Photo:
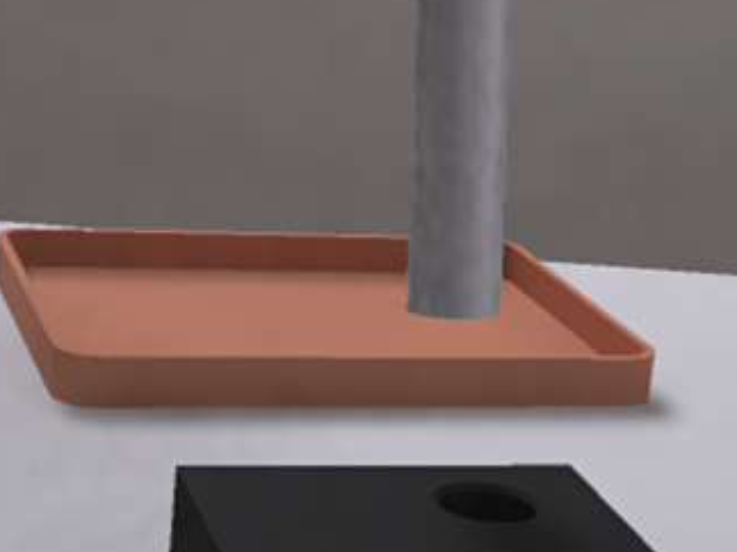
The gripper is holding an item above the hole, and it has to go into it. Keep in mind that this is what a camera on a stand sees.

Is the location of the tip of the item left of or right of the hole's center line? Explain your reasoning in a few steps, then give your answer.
Leading end at [453, 311], hole at [487, 501]
Gap along the axis ≈ 26.2 mm
Pushed straight in, it lands at [436, 464]
Its miss has a component of 55.2 px left
Scale that way ≈ 6.25 px/mm
Offset = 55.2 / 6.25 = 8.8 mm
Answer: left

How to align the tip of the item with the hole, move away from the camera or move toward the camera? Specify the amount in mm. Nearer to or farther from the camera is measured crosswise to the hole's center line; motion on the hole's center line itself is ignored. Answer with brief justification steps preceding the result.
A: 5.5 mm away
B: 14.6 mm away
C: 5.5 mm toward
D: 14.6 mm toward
Leading end at [453, 311], hole at [487, 501]
Gap along the axis ≈ 26.2 mm
Pushed straight in, it lands at [436, 464]
Its miss has a component of 31.0 px away from the camera
Scale that way ≈ 2.12 px/mm
Offset = 31.0 / 2.12 = 14.6 mm
Answer: D

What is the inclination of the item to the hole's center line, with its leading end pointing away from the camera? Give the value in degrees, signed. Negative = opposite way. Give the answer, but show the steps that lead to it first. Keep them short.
If it were straight, the item would be seen about 75° from end-on
It's seen about 81° from end-on
Its upper end leans 81 - 75 = 6° away from the camera, so its leading end points toward the camera
Answer: -6

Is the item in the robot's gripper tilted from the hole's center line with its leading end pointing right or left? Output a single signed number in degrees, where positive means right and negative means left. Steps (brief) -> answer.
Leading end at [453, 311]
30 mm back along its center line: [460, 123]
If it were straight, that would be at [473, 127]
The difference has a component of 14.0 px left
At about 6.37 px/mm, that's 14.0 / 6.37 = 2.2 mm
Its upper end leans asin(2.2 / 30) = 4° that way, so its leading end points right
Answer: 4

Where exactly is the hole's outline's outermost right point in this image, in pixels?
[537, 507]

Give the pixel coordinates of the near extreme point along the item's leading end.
[451, 319]

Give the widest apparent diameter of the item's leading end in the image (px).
93 px

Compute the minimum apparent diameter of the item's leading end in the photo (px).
16 px

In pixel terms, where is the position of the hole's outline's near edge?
[486, 519]

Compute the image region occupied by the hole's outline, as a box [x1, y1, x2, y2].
[438, 484, 537, 520]

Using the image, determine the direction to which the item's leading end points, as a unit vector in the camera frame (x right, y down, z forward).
[-0.03, 0.98, 0.18]

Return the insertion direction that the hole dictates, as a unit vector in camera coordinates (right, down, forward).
[-0.10, 0.95, 0.28]
